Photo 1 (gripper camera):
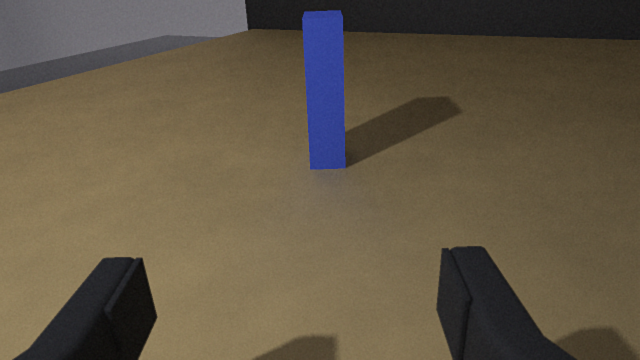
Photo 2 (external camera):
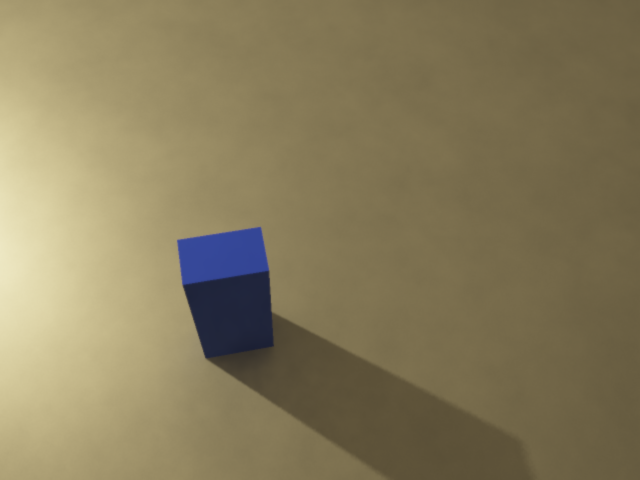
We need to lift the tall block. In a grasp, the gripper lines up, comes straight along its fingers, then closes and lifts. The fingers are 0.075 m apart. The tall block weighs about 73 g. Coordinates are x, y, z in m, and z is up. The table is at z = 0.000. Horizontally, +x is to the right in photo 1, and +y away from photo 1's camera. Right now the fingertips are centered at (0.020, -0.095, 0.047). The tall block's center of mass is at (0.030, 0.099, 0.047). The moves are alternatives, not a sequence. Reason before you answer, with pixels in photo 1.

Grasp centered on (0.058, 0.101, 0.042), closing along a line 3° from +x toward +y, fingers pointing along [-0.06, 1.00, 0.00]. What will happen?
Open fingertips: (311, 97) and (426, 91)
Their height above the table: 0.042 m
Way in: a finger hits the tall block at (312, 120).
Answer: A finger hits the tall block on the way in.

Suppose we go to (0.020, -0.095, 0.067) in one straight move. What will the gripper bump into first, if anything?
Path of the gripper's tip: (293, 283) to (288, 219)
Height above the table: 0.047 m to 0.067 m
Nothing is in the way.
Answer: Nothing
